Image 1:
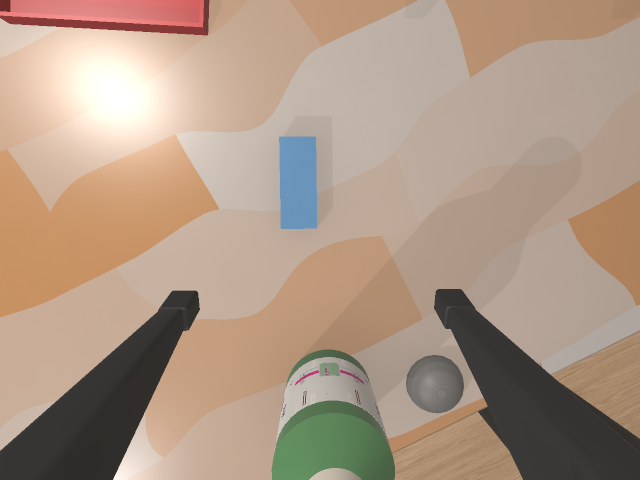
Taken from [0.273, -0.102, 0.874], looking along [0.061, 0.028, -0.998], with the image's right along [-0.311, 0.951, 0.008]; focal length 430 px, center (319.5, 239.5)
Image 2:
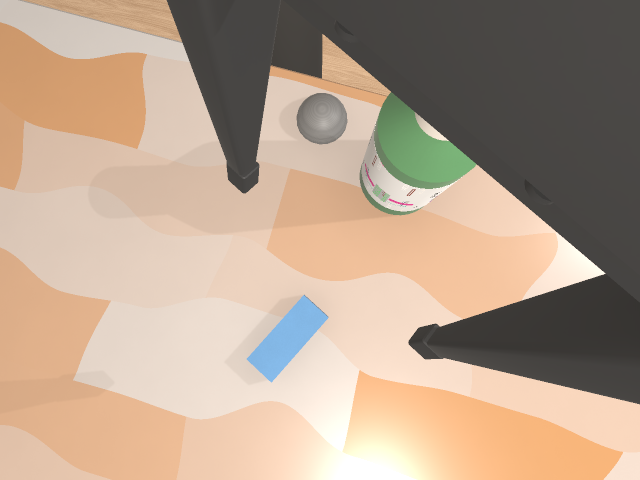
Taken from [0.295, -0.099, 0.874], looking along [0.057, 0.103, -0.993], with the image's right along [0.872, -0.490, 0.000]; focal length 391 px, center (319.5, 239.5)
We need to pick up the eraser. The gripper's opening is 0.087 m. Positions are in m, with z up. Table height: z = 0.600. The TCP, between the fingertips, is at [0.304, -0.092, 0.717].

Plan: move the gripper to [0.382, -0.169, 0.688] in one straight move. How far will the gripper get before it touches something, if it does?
All the way
